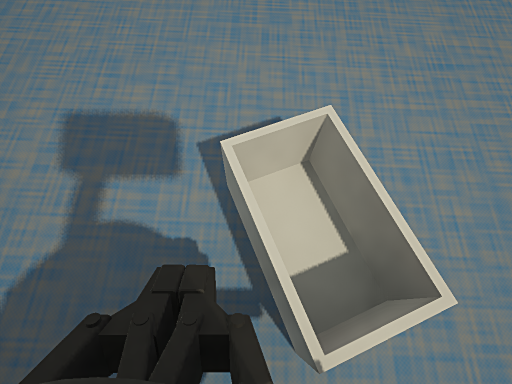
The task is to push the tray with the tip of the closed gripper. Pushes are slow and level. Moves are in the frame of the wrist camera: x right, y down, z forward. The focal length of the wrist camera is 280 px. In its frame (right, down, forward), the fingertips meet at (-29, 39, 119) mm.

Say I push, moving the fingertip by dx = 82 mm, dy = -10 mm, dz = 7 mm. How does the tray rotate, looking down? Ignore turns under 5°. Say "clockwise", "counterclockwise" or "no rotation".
counterclockwise
